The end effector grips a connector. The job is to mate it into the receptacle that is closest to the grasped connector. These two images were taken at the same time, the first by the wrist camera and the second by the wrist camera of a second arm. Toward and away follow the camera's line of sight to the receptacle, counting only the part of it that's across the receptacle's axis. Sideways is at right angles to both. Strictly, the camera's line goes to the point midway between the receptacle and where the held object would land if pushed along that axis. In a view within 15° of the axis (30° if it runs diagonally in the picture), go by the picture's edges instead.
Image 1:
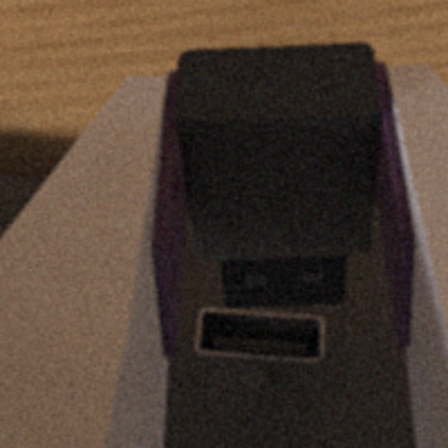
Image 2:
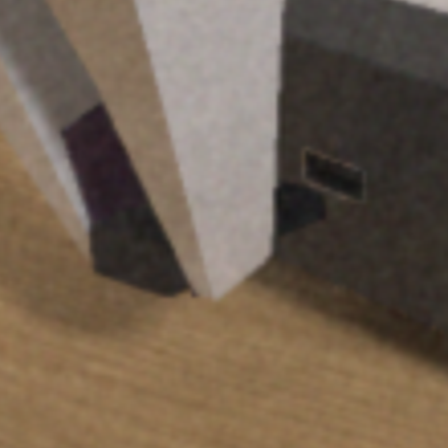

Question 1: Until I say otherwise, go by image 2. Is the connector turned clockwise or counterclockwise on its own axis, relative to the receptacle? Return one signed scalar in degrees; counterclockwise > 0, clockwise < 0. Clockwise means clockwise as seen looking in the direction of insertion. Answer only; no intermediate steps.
+5.1
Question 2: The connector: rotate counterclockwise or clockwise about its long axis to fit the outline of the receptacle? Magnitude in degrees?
Clockwise, 5.1°
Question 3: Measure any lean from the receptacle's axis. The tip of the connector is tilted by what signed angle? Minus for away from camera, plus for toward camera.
-3.2°
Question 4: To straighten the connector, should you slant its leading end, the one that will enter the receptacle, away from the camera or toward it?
toward
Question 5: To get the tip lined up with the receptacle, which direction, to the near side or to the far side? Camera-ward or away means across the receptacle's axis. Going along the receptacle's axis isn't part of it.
Near side
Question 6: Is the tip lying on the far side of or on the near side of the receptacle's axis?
Far side
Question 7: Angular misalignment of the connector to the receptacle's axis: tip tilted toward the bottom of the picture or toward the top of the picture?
Up
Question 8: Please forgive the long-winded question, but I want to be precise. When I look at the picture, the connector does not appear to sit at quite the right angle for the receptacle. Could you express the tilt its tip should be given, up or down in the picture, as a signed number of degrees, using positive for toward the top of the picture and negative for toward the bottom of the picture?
-2.2°
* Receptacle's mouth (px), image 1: [260, 335]
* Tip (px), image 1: [284, 288]
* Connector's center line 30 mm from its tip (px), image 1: [278, 107]
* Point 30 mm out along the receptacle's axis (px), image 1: [273, 172]
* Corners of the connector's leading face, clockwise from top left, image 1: [224, 272], [343, 267], [345, 304], [224, 309]
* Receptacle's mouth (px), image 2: [333, 176]
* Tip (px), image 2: [295, 197]
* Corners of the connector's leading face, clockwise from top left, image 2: [265, 175], [325, 190], [326, 219], [266, 203]
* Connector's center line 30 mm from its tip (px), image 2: [148, 253]
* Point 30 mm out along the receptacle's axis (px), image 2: [180, 225]
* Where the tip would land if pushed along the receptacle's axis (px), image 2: [323, 187]
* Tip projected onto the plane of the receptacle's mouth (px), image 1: [281, 315]
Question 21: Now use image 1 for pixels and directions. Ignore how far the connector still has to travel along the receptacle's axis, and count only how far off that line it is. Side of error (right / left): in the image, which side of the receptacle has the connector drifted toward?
Right
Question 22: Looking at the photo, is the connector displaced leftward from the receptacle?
No
